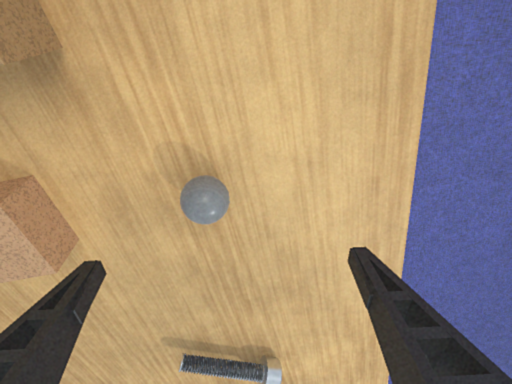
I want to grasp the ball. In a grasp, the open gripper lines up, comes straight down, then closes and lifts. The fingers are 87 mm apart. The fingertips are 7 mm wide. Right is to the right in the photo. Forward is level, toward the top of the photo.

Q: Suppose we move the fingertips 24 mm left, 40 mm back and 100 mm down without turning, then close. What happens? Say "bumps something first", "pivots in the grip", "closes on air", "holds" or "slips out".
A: holds
